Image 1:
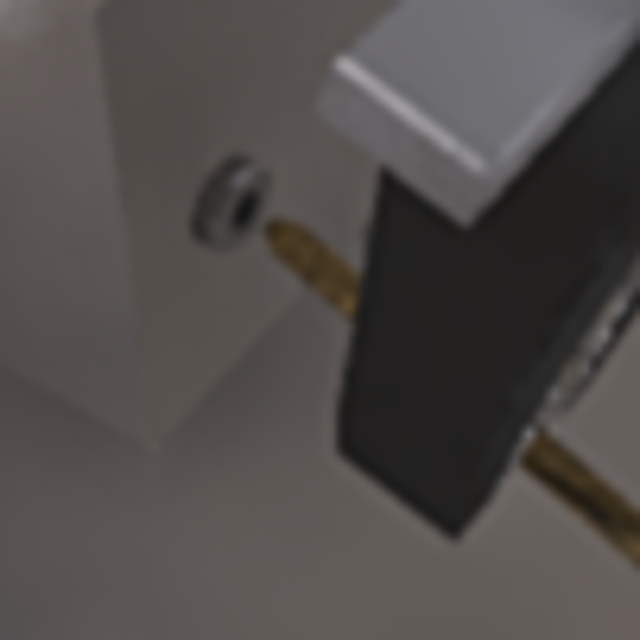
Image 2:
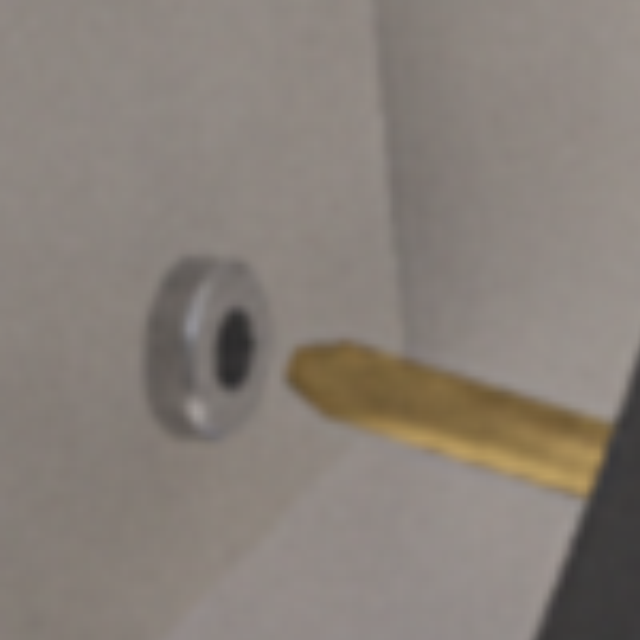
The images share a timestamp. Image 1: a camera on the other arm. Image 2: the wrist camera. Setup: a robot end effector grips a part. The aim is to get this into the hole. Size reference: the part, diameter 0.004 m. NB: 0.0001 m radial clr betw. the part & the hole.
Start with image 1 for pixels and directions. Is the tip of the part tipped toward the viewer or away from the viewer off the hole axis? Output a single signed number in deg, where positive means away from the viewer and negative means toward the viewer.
6.7
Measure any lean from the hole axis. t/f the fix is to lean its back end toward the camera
false
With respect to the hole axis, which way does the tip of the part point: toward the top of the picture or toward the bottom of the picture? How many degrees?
Up, 10.9 degrees
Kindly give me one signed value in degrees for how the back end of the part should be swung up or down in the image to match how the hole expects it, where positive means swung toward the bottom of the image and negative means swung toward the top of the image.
-10.9°
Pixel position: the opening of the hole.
(244, 210)
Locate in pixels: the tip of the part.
(272, 226)
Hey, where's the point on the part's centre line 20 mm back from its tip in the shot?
(420, 352)
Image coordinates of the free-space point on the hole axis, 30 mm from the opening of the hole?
(516, 353)
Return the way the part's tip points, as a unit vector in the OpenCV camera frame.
[-0.71, -0.57, 0.41]
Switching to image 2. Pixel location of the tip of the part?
(294, 365)
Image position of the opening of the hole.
(234, 350)
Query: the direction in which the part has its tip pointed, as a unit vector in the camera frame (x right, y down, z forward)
[-0.95, -0.29, 0.12]
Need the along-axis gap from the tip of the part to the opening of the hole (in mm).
3 mm
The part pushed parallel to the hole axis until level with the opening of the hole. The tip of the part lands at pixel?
(231, 359)
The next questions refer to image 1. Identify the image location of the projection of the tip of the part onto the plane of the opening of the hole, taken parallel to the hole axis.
(241, 210)
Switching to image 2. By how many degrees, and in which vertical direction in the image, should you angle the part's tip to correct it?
11.2° down
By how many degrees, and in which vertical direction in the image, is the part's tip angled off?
11.2° up
